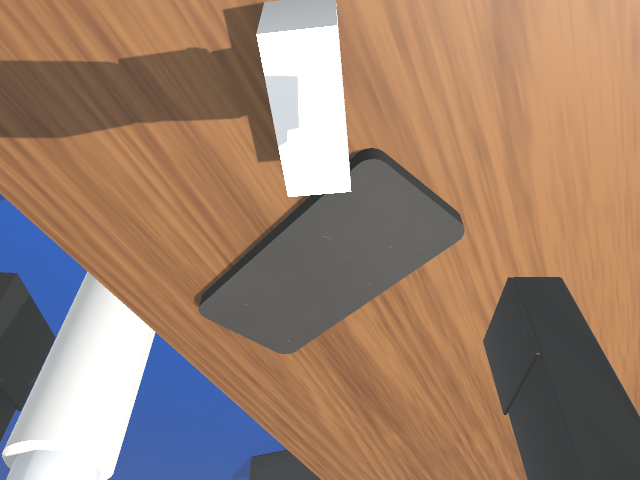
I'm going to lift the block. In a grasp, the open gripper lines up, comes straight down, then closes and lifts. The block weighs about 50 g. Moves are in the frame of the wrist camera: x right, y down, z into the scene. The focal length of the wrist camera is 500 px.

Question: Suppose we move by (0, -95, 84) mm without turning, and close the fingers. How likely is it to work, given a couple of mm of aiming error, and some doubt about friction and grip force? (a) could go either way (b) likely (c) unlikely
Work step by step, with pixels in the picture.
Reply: Open fingertips: (168, 14) and (413, 17)
Their height above the table: 8 mm
Way in: clear.
The fingers overlap it by 23 mm from their tips.
Width at the pads: 28 mm
Once gripped, the pads press on it about 5° from head-on.
Weight: about 50 g
Center of mass: (310, 102), 30 mm horizontally from the middle of where it's gripped
The pads can hold that.
Answer: b
